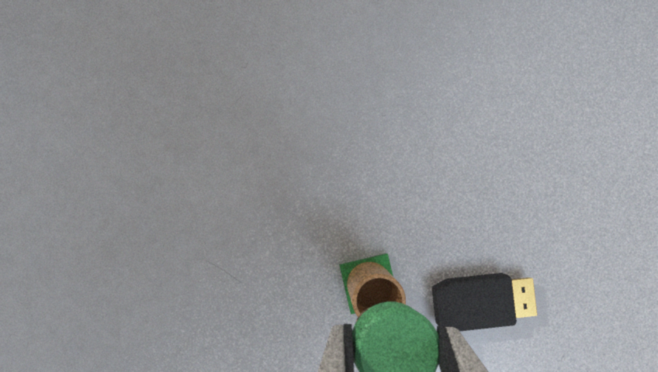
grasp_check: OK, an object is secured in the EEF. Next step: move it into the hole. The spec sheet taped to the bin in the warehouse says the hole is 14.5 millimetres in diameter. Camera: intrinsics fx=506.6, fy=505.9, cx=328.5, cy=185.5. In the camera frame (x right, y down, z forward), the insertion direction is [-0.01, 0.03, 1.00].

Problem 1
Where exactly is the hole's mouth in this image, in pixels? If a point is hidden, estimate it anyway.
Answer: (379, 300)
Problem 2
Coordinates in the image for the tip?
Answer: (375, 327)
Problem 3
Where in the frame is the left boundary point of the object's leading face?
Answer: (354, 328)
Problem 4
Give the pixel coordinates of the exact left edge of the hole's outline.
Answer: (356, 301)
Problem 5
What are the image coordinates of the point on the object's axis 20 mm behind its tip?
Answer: (394, 347)
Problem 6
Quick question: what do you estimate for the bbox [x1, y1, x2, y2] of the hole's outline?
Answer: [356, 278, 402, 323]
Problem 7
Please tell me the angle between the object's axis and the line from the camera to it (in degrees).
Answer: 18°
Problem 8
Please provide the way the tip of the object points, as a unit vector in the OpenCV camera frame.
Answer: [-0.13, 0.04, 0.99]
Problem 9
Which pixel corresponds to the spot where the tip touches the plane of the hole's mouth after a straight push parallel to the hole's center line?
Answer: (368, 311)
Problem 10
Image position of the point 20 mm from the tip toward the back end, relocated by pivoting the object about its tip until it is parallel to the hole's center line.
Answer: (384, 348)
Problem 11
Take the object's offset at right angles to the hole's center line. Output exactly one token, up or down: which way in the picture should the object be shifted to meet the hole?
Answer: up
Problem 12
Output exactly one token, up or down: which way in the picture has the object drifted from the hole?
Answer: down
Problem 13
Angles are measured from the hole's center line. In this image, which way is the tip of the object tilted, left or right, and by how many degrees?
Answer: Left, 7 degrees
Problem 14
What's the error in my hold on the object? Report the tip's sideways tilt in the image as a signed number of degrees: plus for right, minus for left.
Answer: -7°
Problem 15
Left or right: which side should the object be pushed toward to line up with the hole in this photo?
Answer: right
